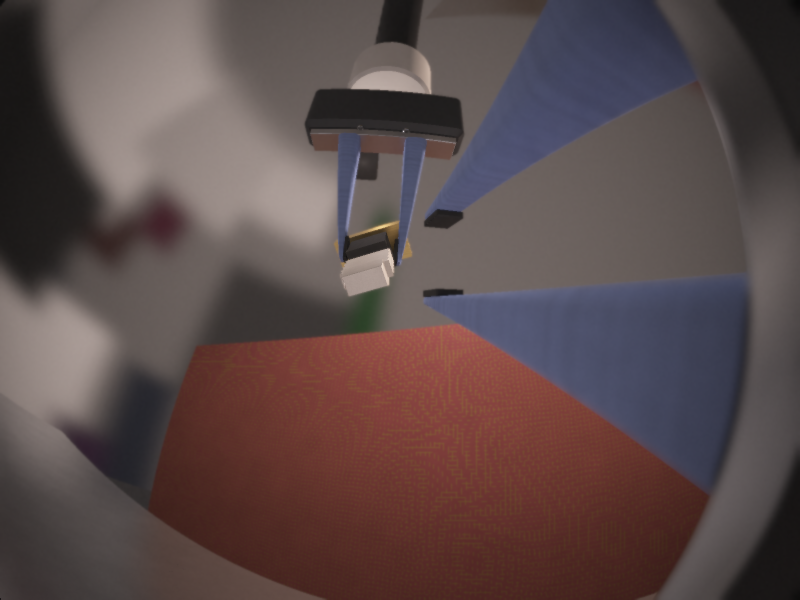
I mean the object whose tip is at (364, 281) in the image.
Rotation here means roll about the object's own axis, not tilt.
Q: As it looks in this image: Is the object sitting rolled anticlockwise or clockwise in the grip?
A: Anticlockwise

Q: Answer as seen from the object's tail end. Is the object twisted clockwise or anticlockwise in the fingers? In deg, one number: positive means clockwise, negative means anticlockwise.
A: +21

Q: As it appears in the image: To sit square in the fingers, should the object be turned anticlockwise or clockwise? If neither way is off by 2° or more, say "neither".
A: Clockwise
